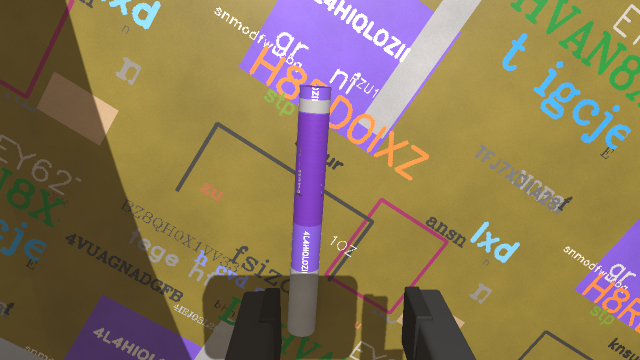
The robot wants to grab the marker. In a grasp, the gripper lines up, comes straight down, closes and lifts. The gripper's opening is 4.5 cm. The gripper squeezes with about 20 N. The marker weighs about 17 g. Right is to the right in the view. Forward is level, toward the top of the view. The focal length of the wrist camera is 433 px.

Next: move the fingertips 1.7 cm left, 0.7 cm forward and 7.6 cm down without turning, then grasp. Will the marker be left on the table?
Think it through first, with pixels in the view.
Open fingertips: [259, 222] and [344, 222]
Their height above the table: 1.4 cm
Way in: clear.
The fingers overlap it by 0.2 cm from their tips.
They meet a corner or a slope.
That's too steep for friction to hold.
Answer: Yes.
